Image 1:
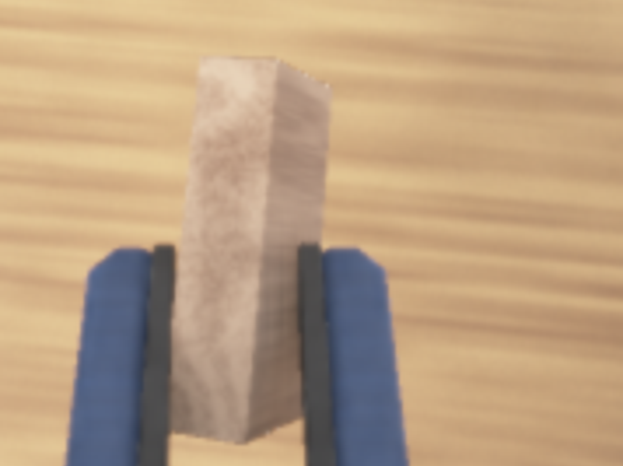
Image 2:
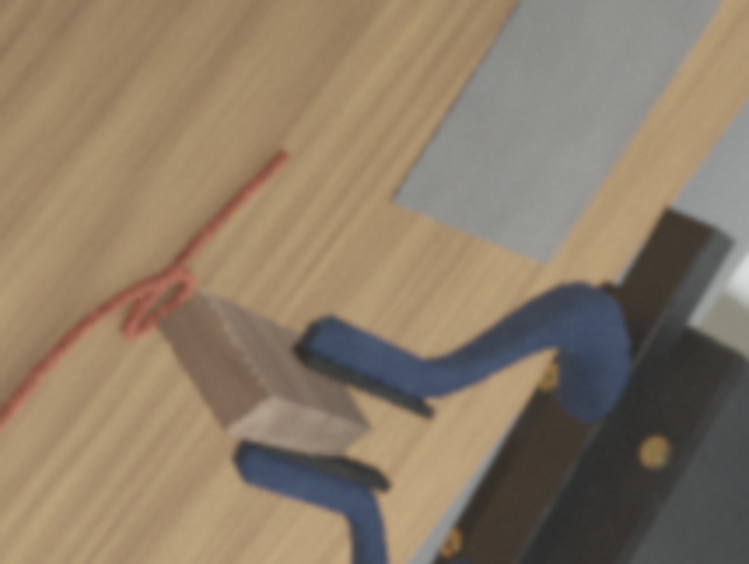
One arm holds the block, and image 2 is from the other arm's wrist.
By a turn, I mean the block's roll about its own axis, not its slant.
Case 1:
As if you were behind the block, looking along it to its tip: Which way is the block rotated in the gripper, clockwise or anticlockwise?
anticlockwise

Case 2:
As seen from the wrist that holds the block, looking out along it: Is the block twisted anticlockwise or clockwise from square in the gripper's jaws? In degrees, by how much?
anticlockwise, 21°

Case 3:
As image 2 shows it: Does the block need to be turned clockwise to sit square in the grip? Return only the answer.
no
